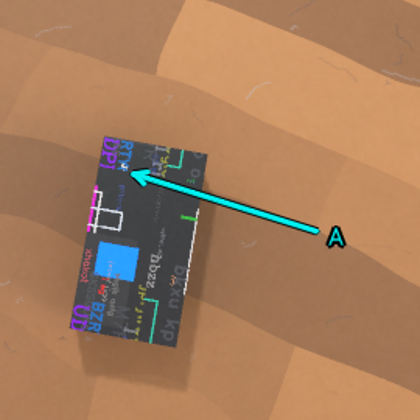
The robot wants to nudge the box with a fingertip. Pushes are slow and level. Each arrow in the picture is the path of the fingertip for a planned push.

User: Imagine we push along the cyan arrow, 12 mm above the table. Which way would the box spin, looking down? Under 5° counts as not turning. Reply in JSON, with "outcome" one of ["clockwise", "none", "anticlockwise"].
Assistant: {"outcome": "anticlockwise"}

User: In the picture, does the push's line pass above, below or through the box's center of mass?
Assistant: Above it

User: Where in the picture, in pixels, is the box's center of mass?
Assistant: (138, 238)

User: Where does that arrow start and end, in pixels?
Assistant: From (316, 231) to (133, 174)
